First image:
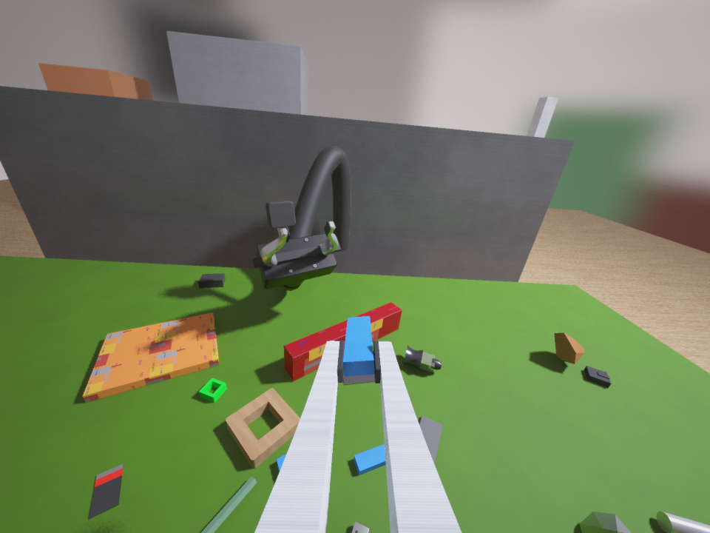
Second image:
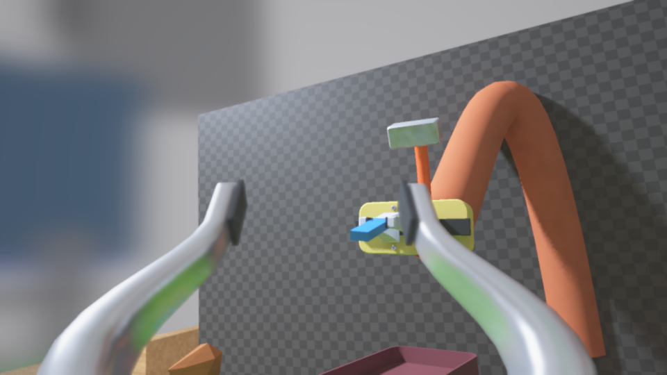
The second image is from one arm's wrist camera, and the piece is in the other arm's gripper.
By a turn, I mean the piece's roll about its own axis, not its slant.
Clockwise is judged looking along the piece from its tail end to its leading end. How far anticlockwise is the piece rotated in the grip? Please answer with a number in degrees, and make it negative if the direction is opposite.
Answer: 5

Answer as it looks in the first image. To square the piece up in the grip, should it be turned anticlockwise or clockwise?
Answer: clockwise
